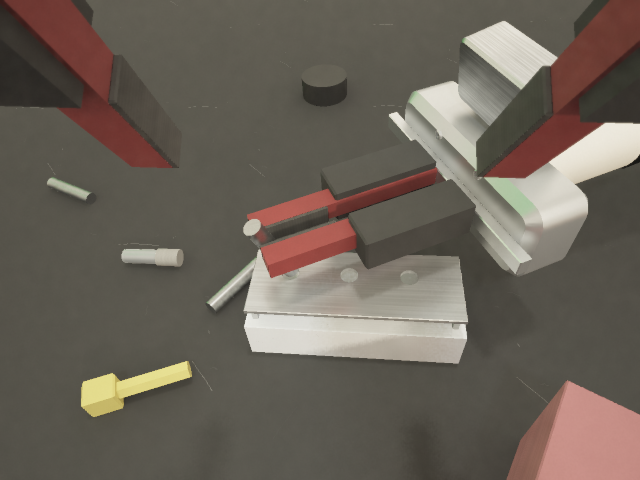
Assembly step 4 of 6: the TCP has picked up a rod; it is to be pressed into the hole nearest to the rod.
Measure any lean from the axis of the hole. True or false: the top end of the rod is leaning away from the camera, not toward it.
False
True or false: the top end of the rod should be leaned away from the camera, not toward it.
True
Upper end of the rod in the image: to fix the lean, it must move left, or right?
right
